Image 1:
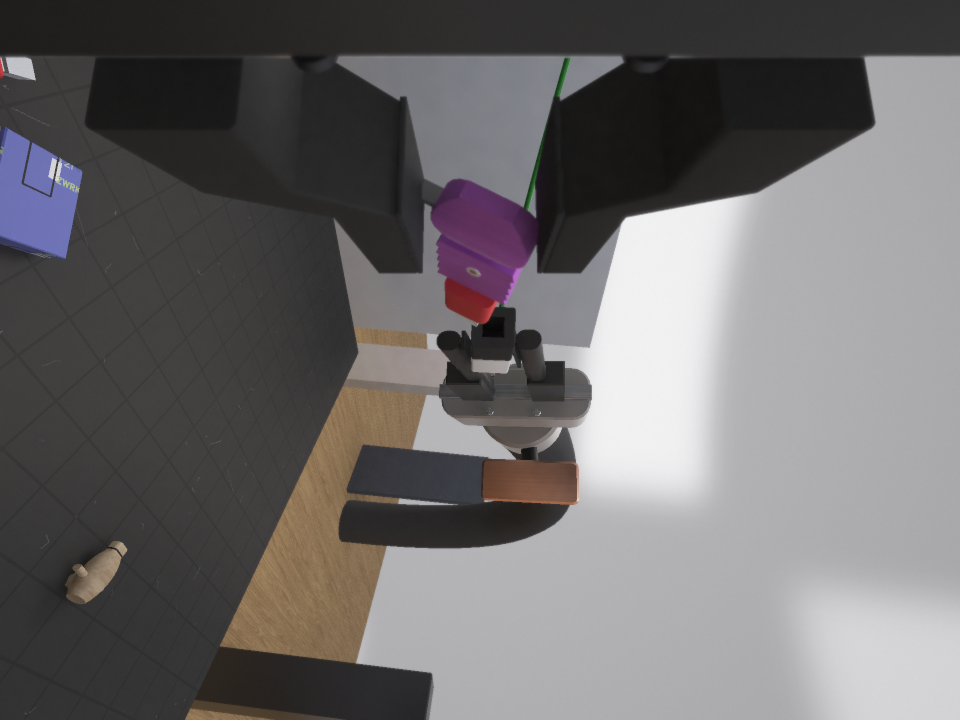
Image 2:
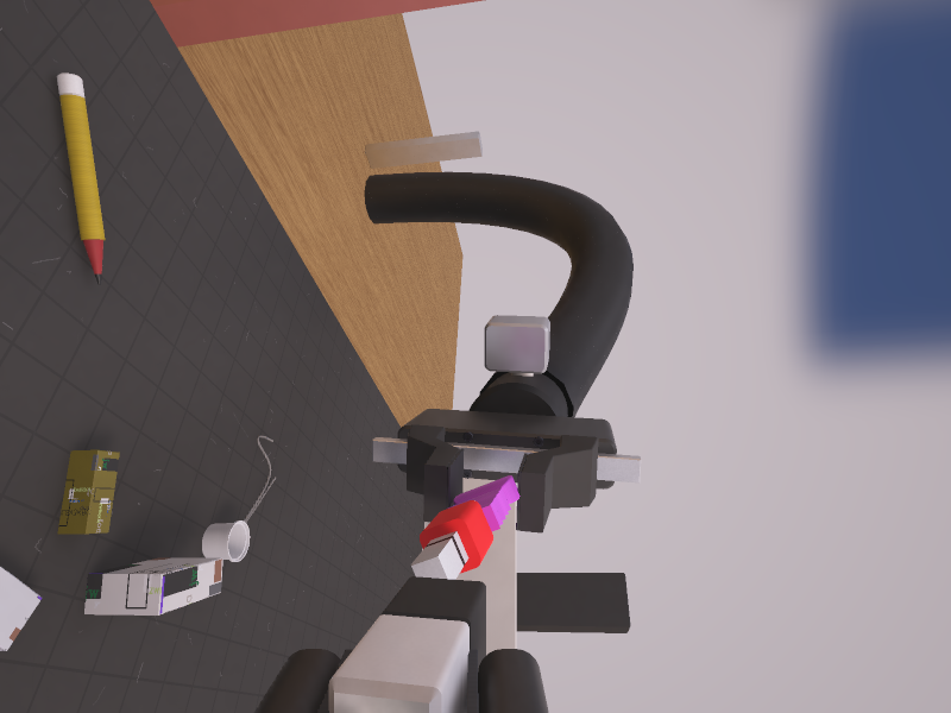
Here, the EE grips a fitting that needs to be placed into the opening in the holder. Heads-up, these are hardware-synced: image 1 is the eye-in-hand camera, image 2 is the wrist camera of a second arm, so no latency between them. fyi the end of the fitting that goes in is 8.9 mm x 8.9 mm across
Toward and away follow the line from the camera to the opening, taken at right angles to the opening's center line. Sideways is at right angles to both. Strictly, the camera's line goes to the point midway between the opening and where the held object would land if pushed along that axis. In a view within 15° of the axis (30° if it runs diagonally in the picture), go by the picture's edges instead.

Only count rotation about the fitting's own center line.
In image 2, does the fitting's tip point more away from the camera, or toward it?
toward
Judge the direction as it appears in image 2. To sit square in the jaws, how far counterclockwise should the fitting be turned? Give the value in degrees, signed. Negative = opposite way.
-26
